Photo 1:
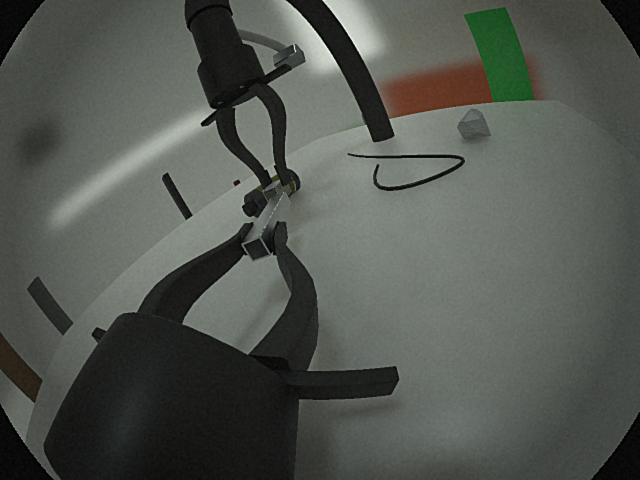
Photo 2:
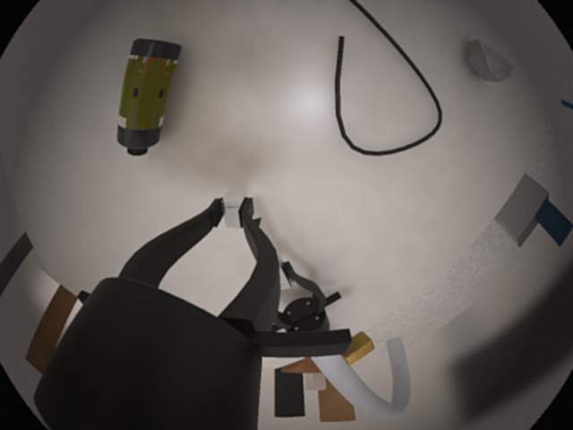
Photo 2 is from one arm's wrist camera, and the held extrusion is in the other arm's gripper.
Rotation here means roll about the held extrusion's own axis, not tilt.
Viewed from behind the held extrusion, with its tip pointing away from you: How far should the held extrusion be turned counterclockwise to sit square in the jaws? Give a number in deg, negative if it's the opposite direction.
-21
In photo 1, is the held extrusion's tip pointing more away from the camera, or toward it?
Away
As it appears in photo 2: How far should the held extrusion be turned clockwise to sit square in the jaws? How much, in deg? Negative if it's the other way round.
-21
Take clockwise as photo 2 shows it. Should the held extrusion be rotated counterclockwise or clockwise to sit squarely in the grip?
Counterclockwise
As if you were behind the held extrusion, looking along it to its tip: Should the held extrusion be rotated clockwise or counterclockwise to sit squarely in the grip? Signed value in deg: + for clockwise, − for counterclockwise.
21
